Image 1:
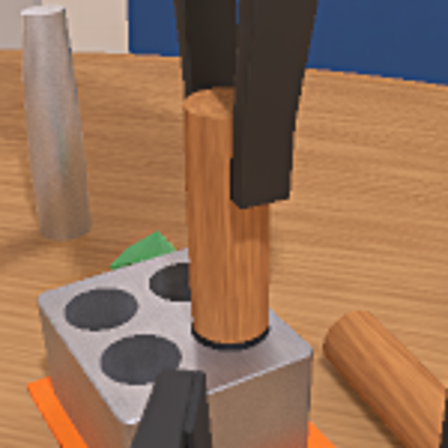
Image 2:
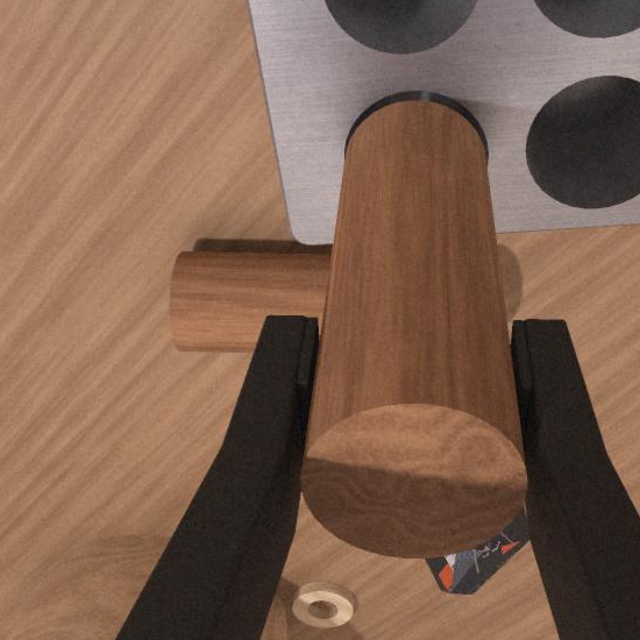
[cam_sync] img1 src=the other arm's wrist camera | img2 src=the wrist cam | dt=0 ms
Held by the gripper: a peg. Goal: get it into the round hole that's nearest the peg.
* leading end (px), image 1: (230, 320)
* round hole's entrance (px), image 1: (230, 327)
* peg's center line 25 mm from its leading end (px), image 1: (229, 266)
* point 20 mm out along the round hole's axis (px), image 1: (229, 285)
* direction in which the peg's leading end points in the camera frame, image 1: [-0.03, 0.79, 0.61]
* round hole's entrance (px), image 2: (416, 158)
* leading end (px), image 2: (415, 166)
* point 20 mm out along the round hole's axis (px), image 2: (415, 204)
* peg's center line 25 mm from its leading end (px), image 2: (414, 227)
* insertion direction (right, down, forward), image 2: [0.03, -0.60, 0.80]
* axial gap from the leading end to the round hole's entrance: 3.5 mm
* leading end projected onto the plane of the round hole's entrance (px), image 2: (415, 158)
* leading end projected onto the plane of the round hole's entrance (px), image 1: (230, 327)
